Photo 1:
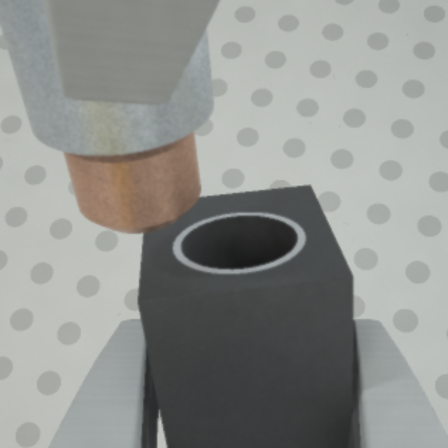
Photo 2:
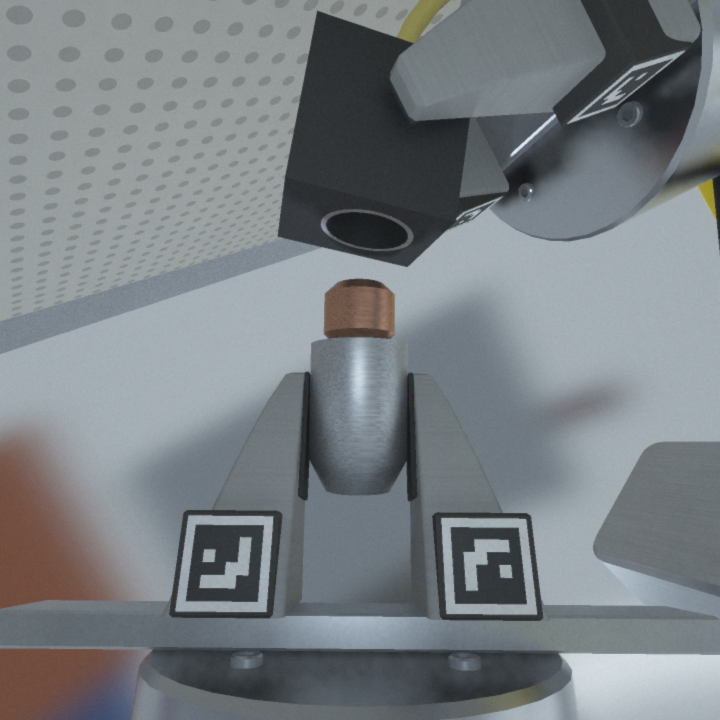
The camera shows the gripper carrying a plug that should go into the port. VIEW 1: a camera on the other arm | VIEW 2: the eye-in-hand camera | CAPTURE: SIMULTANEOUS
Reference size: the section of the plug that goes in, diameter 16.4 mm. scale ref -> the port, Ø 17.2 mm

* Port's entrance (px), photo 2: (366, 231)
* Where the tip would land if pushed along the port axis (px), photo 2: (364, 254)
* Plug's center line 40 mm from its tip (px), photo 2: (358, 460)
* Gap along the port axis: 8 mm
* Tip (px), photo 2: (359, 285)
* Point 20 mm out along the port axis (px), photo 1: (226, 102)
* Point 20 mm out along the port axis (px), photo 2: (351, 325)
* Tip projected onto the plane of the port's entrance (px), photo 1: (151, 259)
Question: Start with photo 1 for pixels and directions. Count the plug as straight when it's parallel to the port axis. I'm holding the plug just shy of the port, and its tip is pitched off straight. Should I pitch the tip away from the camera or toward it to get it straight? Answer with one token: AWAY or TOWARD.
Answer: TOWARD
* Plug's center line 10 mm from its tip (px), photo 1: (129, 141)
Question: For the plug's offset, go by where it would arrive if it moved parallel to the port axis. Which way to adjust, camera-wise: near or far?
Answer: Far.
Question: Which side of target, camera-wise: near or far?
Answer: Near.
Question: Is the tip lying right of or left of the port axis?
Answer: Left
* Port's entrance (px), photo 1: (239, 240)
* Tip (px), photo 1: (142, 209)
